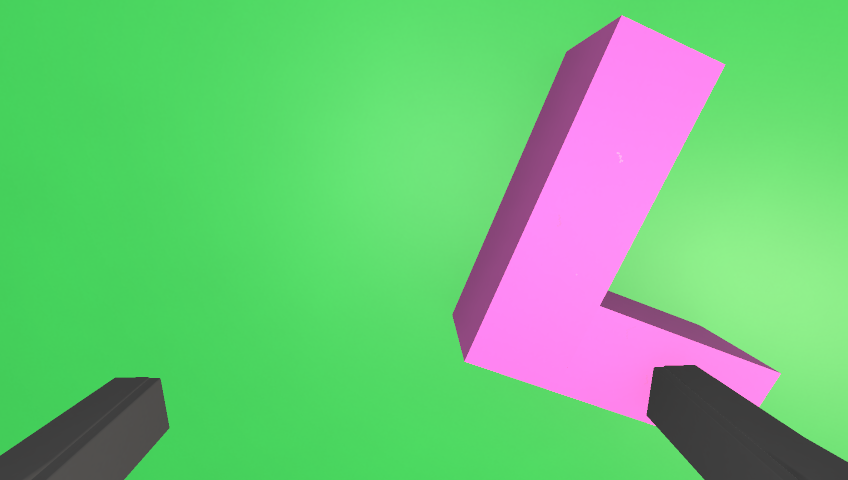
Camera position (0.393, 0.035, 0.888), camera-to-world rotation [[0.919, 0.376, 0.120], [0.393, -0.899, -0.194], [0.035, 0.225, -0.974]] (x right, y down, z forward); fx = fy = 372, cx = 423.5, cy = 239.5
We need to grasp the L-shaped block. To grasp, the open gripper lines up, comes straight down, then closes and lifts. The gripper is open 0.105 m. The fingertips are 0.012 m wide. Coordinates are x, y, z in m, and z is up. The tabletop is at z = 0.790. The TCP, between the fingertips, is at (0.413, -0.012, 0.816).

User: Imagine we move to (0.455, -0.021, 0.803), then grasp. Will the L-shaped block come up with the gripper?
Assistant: No

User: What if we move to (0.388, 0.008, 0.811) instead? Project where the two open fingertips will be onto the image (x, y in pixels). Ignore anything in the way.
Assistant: (91, 270) and (583, 264)
